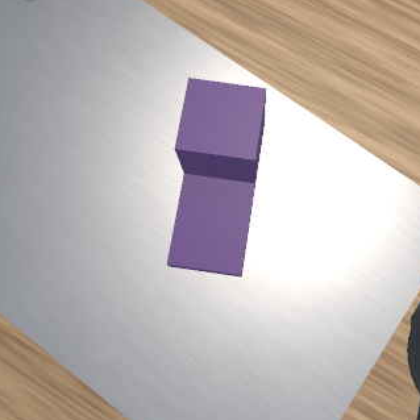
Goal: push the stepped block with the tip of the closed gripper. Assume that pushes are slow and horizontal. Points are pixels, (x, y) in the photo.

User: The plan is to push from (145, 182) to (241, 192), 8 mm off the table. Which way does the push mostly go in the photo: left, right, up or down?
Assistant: right

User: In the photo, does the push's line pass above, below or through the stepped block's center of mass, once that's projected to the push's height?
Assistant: Below it

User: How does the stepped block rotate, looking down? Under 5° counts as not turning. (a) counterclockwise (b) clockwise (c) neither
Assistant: a
